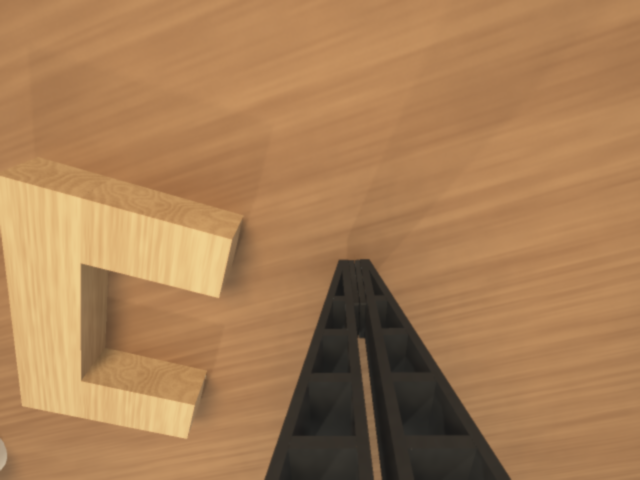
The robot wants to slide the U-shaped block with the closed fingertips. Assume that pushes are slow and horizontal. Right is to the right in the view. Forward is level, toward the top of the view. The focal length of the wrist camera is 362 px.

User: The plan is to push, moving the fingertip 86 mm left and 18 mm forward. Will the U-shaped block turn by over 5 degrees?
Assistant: Yes.

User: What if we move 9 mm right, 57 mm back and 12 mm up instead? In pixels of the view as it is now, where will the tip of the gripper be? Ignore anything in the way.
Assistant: (368, 392)
